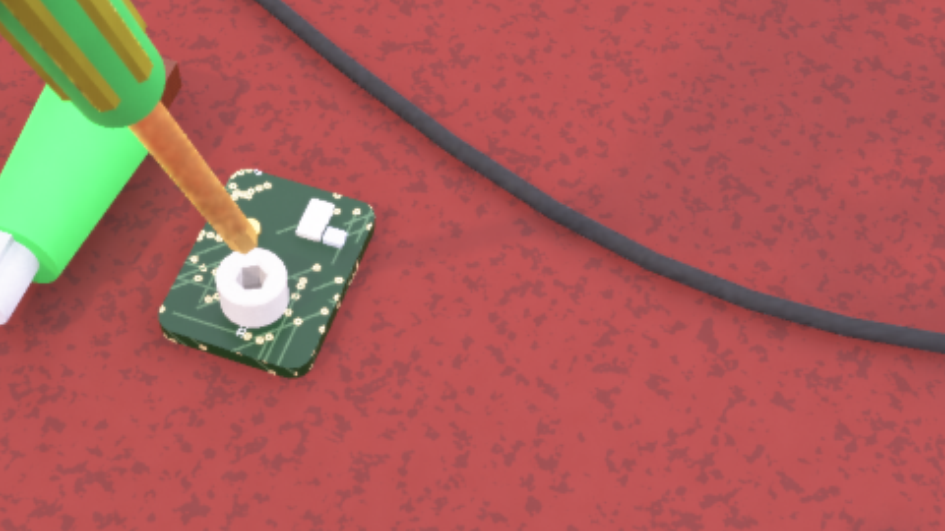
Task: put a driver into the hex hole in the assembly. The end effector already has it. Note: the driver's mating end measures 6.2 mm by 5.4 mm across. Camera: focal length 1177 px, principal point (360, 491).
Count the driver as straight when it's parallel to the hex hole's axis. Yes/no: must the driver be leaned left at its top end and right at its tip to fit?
no
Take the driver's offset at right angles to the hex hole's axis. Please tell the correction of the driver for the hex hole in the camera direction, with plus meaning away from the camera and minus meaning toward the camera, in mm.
+1.7 mm
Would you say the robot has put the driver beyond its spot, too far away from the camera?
No
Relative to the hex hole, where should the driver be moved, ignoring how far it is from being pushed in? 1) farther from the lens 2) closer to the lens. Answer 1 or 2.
1
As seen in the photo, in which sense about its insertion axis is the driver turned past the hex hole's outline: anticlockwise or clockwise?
anticlockwise
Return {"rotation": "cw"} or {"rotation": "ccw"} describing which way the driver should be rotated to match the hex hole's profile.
{"rotation": "cw"}
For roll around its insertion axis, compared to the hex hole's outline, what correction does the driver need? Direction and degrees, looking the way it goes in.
Clockwise 22°
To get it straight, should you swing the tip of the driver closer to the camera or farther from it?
closer
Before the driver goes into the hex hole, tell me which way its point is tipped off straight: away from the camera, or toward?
Away
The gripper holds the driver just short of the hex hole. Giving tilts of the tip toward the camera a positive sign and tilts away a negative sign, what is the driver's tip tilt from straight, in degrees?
-18°
